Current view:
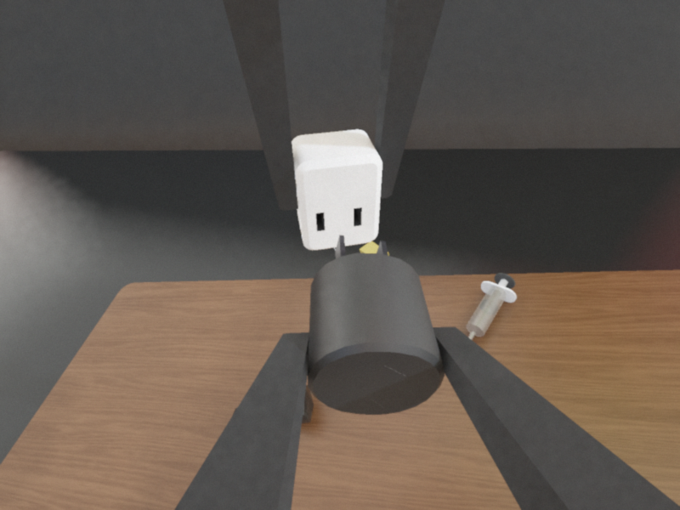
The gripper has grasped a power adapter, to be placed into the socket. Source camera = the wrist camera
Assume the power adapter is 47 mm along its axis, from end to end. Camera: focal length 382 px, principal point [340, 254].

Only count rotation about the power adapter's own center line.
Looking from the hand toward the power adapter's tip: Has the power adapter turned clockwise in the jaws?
yes
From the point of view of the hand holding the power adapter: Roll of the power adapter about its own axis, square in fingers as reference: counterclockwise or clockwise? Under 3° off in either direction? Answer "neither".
clockwise
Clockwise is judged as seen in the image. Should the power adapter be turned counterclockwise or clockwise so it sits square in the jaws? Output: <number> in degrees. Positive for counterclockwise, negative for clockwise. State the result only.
12.7
